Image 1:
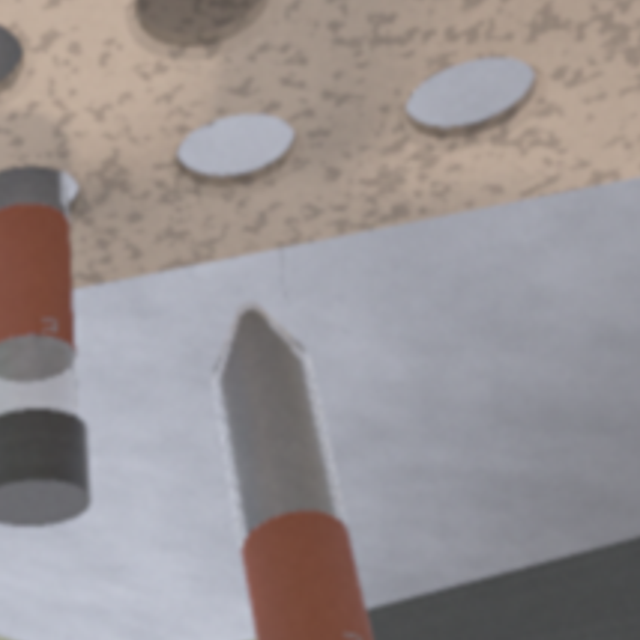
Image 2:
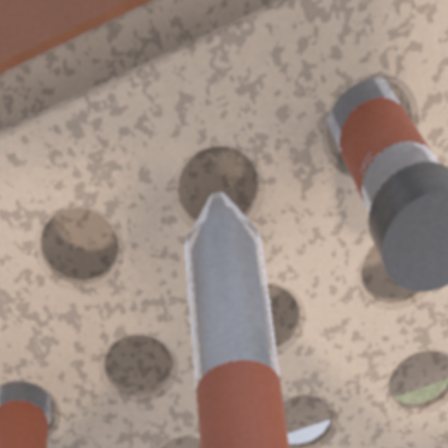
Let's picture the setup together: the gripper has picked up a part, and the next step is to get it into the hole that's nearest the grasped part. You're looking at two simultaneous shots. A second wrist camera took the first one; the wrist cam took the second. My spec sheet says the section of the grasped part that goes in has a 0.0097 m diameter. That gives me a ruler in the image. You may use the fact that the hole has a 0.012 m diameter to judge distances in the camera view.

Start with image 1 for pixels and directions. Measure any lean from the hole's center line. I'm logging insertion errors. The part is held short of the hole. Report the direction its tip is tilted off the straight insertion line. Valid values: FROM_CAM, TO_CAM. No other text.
FROM_CAM

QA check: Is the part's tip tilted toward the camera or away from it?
The tip is tilted 15.9° away from the camera.

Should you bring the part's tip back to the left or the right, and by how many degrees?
The right, 4.5°

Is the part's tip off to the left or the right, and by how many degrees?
The left, 4.5°

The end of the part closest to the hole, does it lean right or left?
It leans left.

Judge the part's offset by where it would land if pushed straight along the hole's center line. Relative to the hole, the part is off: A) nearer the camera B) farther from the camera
B

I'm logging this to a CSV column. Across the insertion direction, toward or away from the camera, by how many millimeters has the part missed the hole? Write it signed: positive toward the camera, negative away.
-5.2

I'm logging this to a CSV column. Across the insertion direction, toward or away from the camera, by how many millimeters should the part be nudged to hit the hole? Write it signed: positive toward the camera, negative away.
5.2
